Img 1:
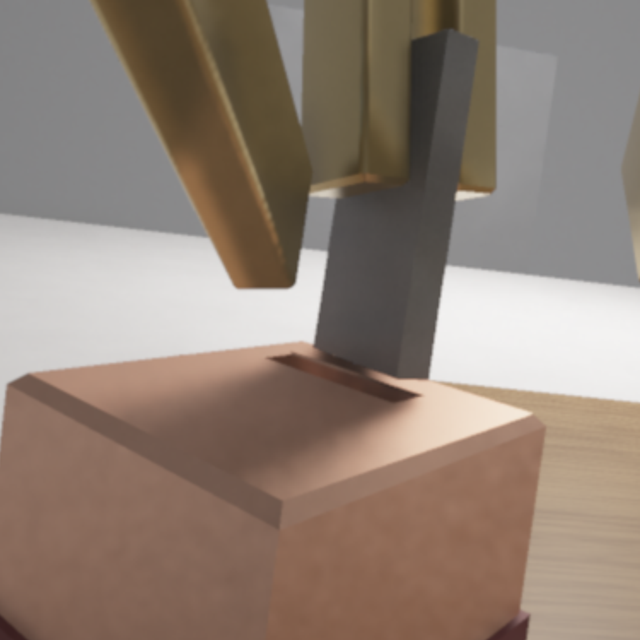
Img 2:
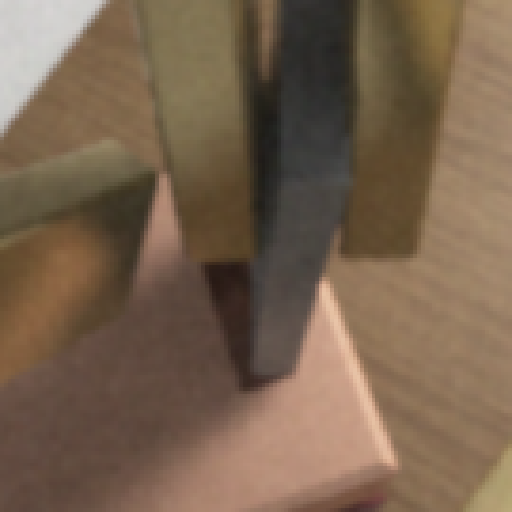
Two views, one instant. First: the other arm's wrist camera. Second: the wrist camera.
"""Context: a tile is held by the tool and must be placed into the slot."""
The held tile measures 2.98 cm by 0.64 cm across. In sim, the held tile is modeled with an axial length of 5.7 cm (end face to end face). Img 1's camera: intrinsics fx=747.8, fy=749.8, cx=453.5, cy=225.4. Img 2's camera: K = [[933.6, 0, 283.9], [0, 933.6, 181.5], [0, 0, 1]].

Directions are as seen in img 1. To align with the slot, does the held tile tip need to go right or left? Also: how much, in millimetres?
4.7 mm left
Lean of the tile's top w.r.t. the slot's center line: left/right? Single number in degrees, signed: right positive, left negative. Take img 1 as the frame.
1
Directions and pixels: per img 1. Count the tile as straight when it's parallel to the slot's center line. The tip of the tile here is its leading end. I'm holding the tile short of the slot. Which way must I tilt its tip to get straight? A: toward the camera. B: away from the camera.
B
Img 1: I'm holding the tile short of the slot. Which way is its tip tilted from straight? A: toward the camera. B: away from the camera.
A
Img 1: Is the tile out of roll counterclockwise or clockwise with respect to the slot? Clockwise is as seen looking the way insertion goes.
Clockwise
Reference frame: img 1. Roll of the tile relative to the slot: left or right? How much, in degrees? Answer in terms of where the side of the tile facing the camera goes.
19° left
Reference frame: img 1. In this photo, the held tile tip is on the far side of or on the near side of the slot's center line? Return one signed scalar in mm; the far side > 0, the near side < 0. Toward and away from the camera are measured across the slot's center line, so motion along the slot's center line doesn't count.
3.9
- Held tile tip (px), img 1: [366, 363]
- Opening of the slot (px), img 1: [337, 374]
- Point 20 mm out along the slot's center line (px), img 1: [352, 258]
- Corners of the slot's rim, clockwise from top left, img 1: [260, 355], [290, 351], [421, 395], [393, 402]
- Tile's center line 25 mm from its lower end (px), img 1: [387, 222]
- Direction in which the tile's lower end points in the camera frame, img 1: [-0.15, 0.99, -0.06]
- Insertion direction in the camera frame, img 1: [-0.14, 0.99, 0.04]
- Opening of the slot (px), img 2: [234, 290]
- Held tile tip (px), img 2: [273, 281]
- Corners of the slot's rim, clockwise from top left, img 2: [183, 211], [227, 197], [289, 375], [243, 391]
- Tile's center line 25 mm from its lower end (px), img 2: [286, 204]
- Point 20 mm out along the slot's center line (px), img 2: [229, 243]
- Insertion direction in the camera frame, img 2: [-0.01, 0.42, 0.91]
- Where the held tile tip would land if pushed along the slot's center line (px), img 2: [273, 284]
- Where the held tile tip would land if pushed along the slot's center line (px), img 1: [365, 371]
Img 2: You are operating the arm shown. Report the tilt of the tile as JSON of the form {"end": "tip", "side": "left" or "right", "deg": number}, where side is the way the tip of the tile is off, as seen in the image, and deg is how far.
{"end": "tip", "side": "left", "deg": 4}
